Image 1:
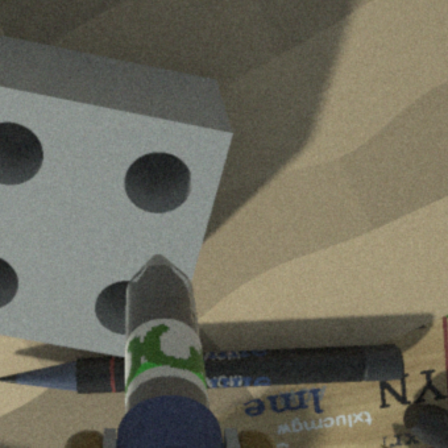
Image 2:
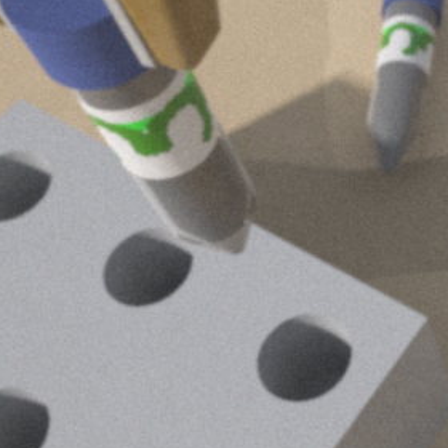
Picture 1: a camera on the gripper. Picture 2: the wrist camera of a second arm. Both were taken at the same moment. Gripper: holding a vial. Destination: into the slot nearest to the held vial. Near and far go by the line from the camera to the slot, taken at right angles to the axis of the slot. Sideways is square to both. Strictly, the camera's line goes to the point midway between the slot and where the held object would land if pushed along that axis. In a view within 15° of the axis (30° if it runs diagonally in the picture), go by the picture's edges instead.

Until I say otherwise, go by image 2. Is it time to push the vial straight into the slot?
Not yet. Shift the vial 1.4 mm toward the viewer. Then push it straight in.
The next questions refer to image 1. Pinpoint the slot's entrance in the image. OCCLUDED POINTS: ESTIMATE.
[158, 183]
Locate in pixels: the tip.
[157, 260]
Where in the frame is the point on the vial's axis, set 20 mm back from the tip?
[162, 325]
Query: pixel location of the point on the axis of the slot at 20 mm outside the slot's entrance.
[161, 225]
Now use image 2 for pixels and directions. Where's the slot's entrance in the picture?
[304, 356]
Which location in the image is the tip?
[235, 246]
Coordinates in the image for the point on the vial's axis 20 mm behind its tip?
[187, 166]
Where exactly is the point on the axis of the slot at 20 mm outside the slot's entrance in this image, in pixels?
[270, 301]
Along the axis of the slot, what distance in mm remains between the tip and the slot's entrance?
34.9 mm
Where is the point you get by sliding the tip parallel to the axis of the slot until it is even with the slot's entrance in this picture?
[300, 350]
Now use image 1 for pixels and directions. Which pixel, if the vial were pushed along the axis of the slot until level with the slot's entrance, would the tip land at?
[153, 179]
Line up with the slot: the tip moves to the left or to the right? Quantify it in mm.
1.1 mm right
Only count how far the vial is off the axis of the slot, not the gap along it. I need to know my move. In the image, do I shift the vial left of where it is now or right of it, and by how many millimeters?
Right of it, 1.1 mm
